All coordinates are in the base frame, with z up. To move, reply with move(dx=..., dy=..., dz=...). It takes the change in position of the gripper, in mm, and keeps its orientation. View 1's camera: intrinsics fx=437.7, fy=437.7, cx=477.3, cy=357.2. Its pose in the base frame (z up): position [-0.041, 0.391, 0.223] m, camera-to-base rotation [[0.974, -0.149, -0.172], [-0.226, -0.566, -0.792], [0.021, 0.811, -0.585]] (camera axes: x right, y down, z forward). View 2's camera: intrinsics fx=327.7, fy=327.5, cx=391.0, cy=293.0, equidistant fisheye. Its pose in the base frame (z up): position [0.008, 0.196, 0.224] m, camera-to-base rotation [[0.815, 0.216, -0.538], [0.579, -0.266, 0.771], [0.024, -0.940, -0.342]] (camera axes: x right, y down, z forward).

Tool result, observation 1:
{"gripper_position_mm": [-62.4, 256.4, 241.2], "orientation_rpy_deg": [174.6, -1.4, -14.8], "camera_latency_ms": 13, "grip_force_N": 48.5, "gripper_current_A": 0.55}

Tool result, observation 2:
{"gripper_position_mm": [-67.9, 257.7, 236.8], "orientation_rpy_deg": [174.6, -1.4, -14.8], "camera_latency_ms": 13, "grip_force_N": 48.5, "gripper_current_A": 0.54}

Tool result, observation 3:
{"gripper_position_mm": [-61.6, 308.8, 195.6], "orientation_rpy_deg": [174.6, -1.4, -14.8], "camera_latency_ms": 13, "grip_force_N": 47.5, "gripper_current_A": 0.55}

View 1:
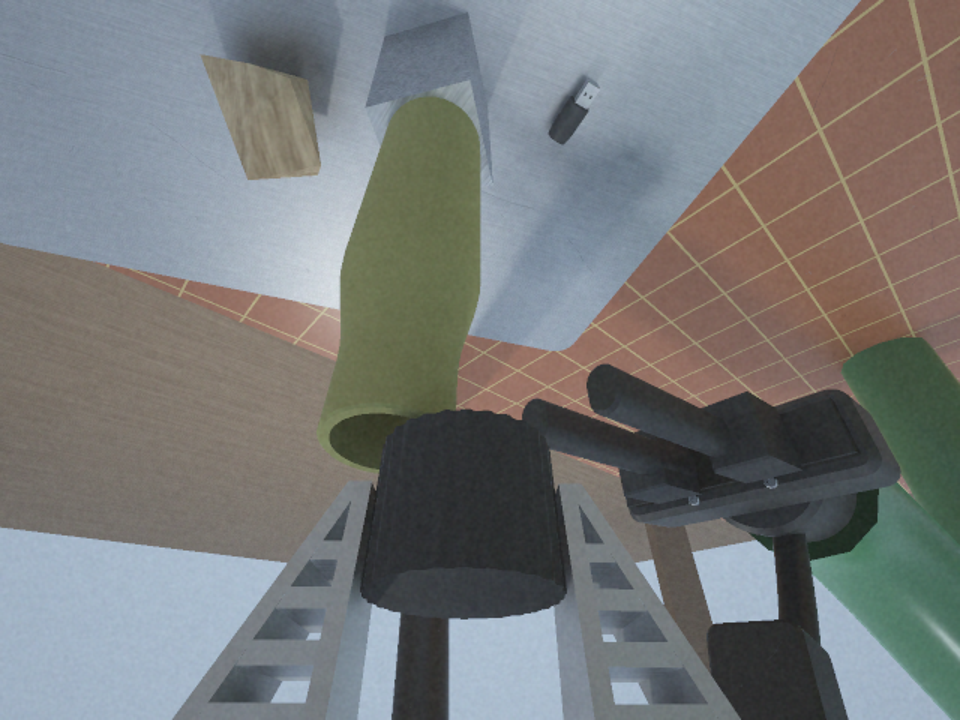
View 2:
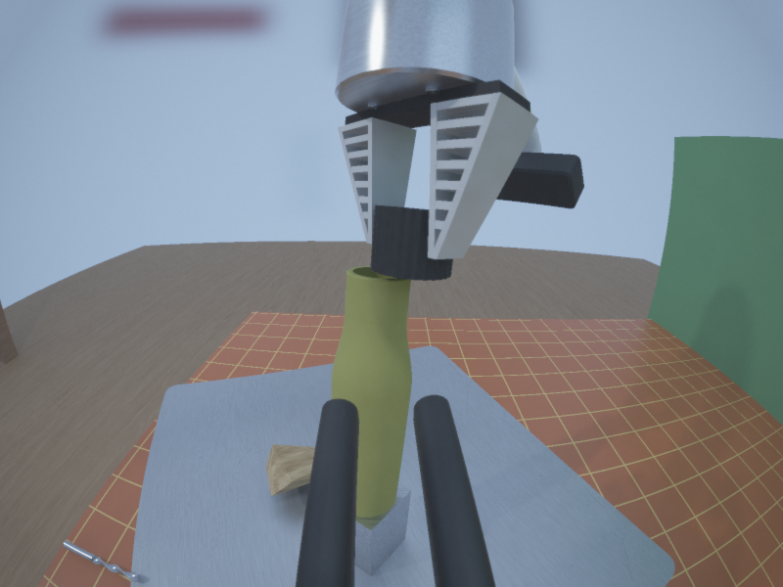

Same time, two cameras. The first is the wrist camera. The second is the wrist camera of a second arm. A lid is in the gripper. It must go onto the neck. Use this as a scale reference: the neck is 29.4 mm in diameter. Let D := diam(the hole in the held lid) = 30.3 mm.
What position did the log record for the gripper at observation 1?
[-62.4, 256.4, 241.2]
